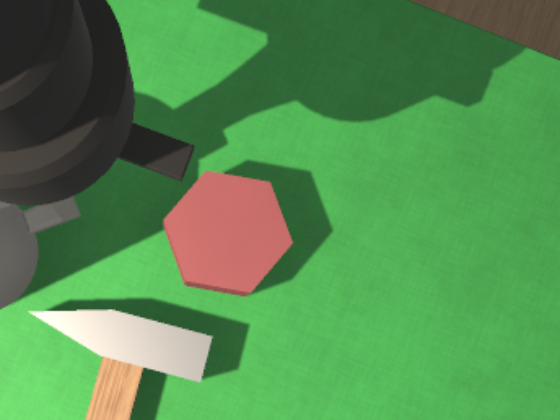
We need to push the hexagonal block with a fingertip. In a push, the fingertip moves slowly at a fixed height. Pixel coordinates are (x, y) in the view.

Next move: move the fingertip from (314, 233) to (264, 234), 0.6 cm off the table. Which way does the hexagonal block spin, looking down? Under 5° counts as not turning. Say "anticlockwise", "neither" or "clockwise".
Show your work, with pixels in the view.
In the view, it goes mostly left.
The center of mass is at (226, 235).
The push's line passes through the center of mass.
Pushing left, through the center of mass, slides it with almost no turn.
Answer: neither
